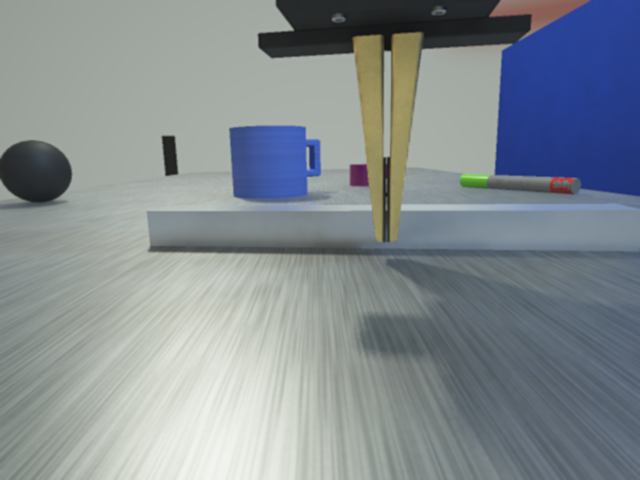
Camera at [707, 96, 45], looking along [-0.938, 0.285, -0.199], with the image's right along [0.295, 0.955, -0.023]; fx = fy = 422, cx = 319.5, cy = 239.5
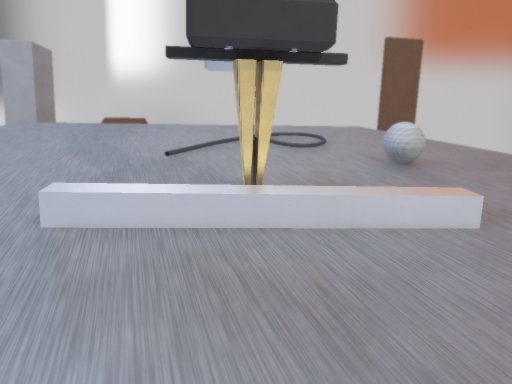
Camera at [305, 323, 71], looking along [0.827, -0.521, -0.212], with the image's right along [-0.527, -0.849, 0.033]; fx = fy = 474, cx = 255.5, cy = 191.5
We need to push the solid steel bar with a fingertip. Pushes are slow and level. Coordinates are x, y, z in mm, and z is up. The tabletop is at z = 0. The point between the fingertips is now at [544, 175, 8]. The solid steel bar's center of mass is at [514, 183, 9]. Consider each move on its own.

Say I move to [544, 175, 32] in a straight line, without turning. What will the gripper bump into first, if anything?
Nothing

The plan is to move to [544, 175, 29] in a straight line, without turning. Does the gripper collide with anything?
No

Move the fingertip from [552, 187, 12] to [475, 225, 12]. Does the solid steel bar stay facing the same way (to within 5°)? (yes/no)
no

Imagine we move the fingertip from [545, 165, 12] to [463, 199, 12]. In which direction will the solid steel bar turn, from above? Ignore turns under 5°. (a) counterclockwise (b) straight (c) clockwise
c

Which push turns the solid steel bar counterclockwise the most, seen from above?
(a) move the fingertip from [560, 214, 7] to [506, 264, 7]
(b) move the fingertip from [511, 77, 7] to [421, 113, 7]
(a)

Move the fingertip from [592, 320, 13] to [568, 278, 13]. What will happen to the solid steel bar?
It slides along with almost no turn.
